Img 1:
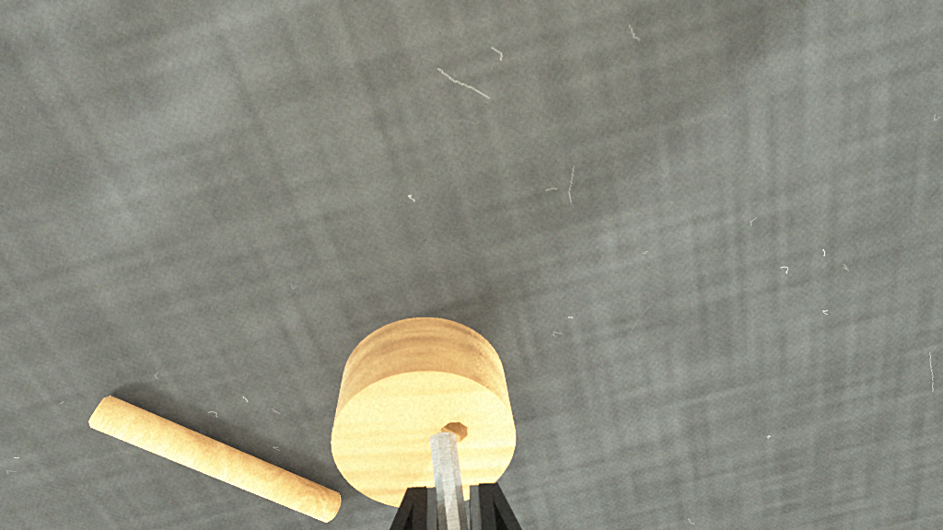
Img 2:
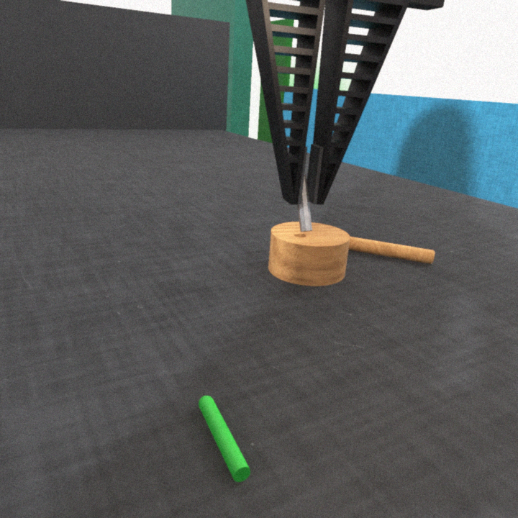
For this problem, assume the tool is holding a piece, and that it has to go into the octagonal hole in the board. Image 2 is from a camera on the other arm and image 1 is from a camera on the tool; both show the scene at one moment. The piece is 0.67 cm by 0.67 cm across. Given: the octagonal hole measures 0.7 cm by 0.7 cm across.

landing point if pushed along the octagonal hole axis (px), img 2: (305, 235)
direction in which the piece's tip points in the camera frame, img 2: [0.11, 0.99, 0.03]
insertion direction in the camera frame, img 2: [-0.06, 0.93, 0.36]
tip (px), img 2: (306, 231)
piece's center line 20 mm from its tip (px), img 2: (302, 198)

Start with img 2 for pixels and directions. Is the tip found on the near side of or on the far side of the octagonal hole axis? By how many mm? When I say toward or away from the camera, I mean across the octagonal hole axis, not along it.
near side, 0.2 mm
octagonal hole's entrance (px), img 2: (300, 235)
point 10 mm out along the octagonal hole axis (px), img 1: (456, 461)
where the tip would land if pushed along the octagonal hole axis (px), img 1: (442, 429)
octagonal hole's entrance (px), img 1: (454, 433)

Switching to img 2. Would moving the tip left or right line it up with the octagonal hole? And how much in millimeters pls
left, 3.5 mm

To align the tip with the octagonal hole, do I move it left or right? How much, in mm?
left, 3.5 mm
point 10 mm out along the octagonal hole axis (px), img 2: (301, 219)
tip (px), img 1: (442, 437)
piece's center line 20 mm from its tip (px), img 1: (451, 516)

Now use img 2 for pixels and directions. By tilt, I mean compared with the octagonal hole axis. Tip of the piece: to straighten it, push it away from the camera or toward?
Away

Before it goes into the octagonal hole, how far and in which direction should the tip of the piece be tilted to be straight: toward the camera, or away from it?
18° away from the camera

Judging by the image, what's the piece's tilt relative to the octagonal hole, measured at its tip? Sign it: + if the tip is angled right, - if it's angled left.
12°
